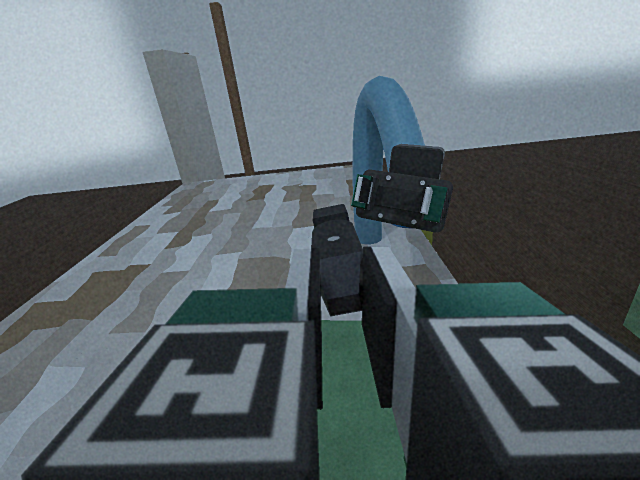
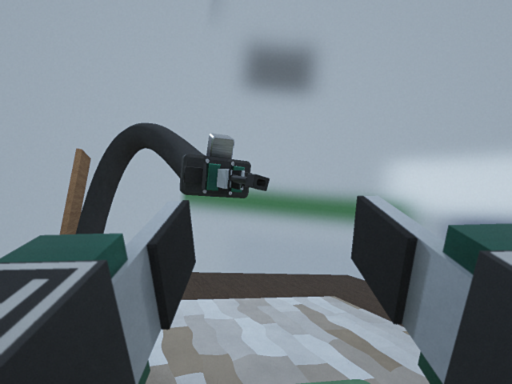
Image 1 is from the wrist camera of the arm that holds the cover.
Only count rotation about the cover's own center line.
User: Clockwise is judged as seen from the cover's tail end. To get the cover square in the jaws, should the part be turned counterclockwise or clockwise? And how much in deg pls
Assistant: 10 deg clockwise

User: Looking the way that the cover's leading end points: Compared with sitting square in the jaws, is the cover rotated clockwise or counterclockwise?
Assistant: counterclockwise

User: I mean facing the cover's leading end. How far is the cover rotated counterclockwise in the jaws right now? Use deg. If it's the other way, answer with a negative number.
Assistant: -10

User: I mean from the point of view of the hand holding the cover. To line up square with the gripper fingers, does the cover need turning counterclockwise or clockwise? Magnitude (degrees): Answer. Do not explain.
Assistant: 10 deg clockwise
